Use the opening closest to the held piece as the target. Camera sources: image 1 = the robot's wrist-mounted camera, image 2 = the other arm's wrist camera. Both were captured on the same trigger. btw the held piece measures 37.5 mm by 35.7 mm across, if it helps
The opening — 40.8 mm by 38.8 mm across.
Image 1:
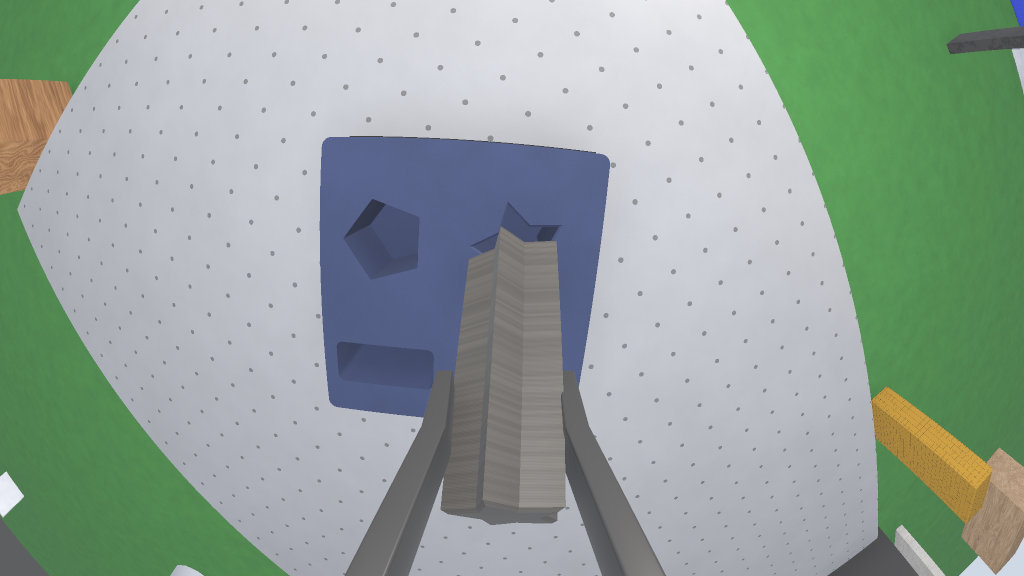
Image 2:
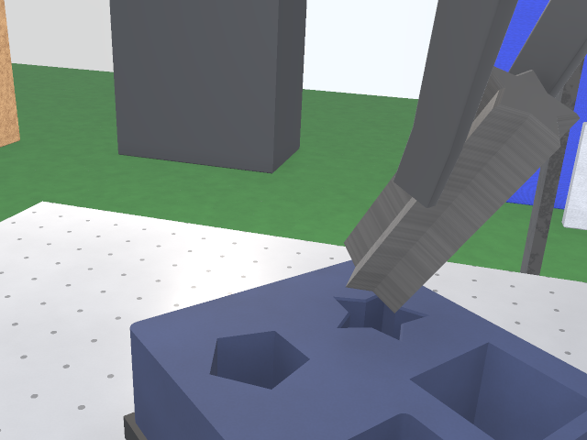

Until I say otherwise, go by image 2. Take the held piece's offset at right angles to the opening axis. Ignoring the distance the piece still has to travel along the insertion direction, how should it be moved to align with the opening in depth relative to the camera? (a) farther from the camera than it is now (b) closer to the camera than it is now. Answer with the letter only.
a
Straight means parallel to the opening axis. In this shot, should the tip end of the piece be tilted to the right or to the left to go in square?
It should be tilted to the right.
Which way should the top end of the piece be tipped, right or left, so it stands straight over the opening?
It should be tipped left.
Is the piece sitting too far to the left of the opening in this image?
Yes
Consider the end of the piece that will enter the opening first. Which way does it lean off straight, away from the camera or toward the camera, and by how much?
Away from the camera, 25°
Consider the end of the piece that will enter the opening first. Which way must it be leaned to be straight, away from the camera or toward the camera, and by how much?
Toward the camera, 25°
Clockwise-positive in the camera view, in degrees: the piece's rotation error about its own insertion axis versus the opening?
-5°
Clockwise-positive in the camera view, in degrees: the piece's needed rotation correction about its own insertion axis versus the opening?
5°
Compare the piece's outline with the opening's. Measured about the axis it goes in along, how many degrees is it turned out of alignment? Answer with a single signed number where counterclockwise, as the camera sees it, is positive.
+5 degrees
